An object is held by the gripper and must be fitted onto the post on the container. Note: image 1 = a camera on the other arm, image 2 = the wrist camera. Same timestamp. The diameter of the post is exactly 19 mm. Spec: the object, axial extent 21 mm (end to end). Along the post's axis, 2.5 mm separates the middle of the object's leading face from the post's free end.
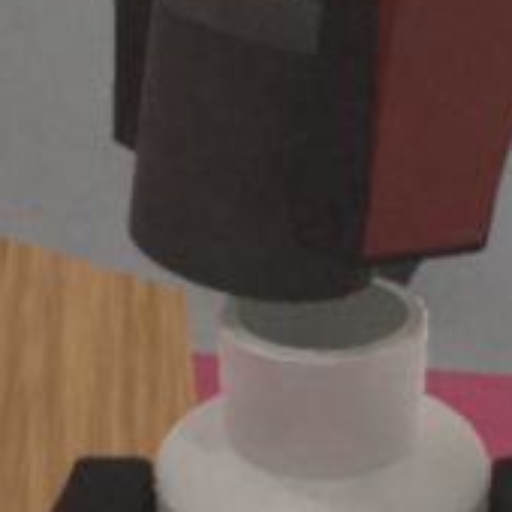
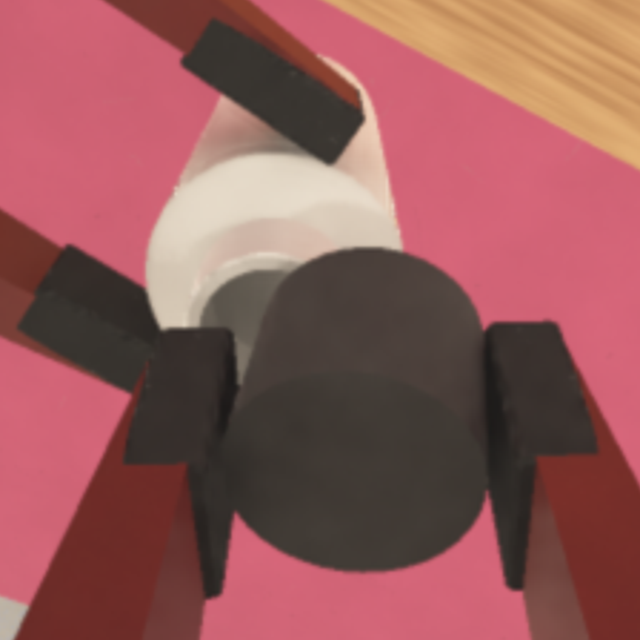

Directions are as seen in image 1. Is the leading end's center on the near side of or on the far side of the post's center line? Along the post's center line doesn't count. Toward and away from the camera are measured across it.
far side

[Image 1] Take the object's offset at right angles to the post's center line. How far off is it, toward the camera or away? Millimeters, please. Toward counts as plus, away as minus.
-9.4 mm

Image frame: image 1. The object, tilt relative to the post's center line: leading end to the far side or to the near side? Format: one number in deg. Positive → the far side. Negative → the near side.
+1

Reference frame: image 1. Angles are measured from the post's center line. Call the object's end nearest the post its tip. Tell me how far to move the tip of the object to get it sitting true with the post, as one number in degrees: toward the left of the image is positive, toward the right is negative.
-12°

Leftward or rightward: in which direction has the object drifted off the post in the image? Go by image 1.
Leftward

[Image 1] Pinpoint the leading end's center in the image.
[253, 245]

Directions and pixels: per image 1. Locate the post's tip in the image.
[322, 310]

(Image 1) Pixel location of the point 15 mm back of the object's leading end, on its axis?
[282, 91]

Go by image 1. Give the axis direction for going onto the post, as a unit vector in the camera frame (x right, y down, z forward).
[0.00, 0.86, 0.51]

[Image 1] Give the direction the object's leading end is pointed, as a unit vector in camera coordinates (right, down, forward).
[-0.21, 0.83, 0.51]

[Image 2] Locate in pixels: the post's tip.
[269, 334]

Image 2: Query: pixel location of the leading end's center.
[372, 342]

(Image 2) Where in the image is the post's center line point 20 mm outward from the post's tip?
[257, 430]

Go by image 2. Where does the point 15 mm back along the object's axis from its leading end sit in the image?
[359, 434]

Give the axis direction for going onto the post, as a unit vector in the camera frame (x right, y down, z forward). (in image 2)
[-0.05, -0.39, 0.92]

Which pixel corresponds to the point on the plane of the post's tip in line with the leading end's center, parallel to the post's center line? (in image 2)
[371, 332]

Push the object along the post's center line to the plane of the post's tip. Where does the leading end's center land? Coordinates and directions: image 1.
[254, 270]
